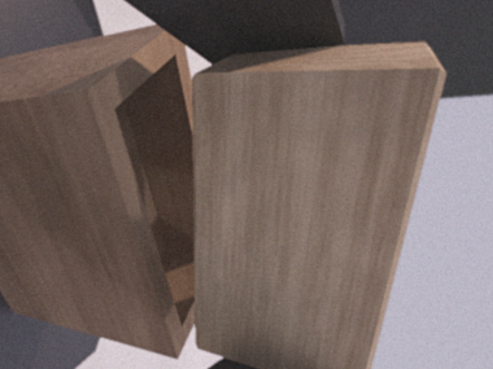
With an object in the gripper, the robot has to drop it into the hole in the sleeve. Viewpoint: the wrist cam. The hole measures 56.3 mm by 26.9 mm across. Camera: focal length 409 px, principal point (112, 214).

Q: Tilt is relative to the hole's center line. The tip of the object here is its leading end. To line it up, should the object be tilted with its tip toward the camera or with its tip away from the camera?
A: Tilt it 4° with its tip away from the camera.

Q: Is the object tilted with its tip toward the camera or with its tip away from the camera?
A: It's tilted 4° with its tip toward the camera.

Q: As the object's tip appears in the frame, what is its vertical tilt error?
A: Tip tilted up

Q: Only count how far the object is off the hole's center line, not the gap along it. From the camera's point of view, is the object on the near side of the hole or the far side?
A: The near side.
